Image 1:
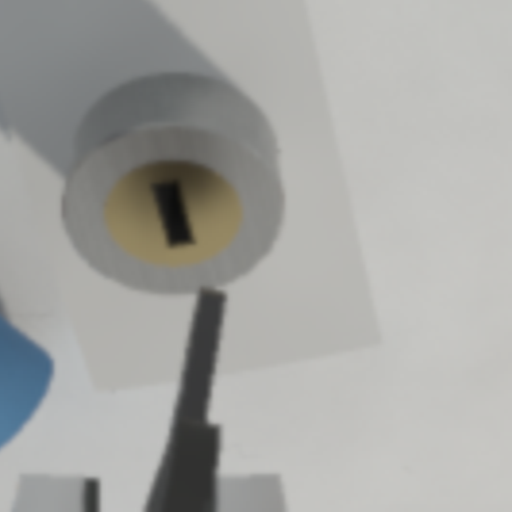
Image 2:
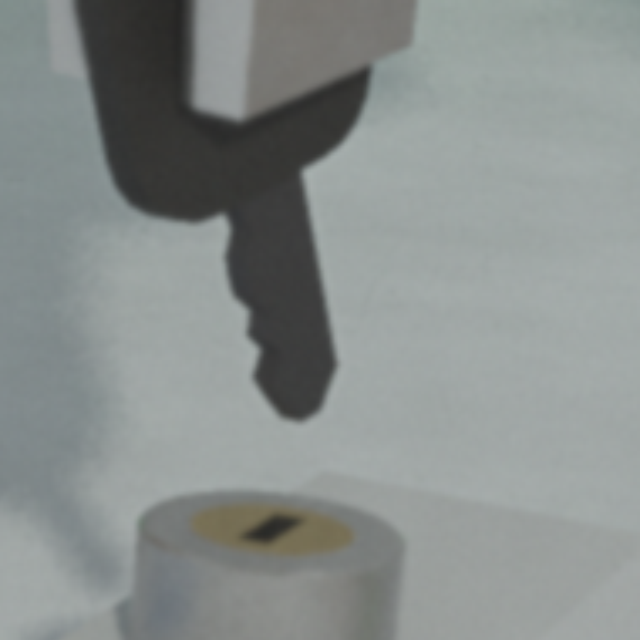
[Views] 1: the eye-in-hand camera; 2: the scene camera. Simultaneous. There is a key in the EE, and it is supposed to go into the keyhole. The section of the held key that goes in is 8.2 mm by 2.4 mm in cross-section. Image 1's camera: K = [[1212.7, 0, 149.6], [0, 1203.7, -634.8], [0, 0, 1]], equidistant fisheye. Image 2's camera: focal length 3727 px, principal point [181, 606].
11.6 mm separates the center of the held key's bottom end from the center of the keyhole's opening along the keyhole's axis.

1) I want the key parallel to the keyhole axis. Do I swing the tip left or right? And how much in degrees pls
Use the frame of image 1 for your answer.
7 deg left

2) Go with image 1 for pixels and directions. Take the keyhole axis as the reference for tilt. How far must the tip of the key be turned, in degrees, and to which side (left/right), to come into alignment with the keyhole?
7 degrees, left

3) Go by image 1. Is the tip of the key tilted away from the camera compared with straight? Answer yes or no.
no

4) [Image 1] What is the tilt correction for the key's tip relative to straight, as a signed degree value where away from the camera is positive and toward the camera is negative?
+16°

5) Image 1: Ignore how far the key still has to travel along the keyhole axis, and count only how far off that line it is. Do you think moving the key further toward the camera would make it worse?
No

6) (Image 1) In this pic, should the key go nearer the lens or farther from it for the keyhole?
Nearer

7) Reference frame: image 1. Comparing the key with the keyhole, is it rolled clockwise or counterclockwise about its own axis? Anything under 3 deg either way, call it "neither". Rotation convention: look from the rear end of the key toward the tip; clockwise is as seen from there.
clockwise

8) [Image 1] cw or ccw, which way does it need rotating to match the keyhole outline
ccw

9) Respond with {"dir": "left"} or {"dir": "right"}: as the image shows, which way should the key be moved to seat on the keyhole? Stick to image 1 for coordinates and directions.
{"dir": "left"}

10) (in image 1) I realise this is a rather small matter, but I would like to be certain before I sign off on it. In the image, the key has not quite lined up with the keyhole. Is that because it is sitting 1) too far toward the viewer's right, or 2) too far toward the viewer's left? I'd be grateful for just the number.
1

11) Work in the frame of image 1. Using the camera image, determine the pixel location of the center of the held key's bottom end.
[210, 296]

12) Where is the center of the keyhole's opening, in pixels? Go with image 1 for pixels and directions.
[173, 214]

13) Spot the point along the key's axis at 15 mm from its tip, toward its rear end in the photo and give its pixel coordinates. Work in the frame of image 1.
[189, 415]

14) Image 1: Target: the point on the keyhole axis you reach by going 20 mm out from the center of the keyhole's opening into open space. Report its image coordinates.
[169, 322]

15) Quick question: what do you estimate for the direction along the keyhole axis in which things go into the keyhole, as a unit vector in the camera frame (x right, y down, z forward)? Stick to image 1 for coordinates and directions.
[0.03, 0.15, 0.99]

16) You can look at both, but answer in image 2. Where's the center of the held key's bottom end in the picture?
[300, 415]

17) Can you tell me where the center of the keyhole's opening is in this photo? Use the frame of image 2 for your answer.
[272, 529]

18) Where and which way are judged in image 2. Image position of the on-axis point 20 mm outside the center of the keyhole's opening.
[292, 302]

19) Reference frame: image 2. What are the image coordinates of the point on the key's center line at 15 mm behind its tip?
[269, 250]

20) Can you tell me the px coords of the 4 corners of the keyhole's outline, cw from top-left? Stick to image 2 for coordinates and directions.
[236, 538], [275, 513], [306, 520], [269, 545]

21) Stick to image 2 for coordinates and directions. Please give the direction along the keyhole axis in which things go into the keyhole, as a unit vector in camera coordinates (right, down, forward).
[-0.08, 0.94, 0.32]

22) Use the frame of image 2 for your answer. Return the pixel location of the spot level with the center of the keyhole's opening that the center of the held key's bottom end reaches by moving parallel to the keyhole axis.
[288, 546]

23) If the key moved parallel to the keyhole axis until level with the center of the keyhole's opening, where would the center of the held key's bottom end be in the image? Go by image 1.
[209, 236]

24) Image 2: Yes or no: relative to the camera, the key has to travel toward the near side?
No
